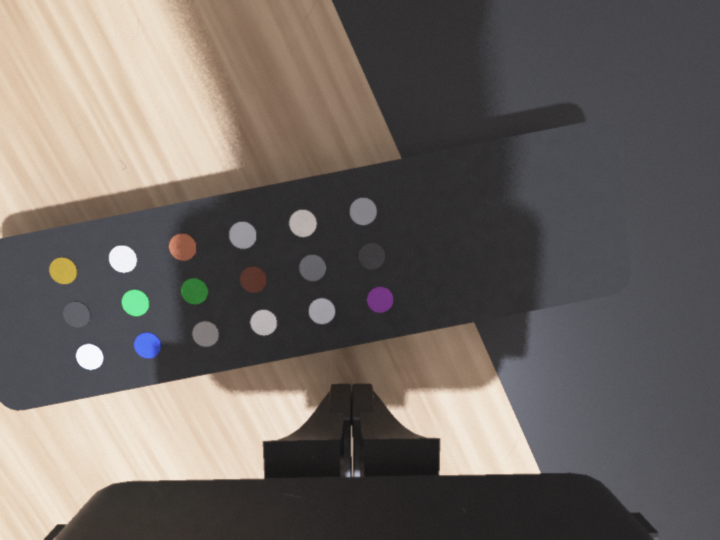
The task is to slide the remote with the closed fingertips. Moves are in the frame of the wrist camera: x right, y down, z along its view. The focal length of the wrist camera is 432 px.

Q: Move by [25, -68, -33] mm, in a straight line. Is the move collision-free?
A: No
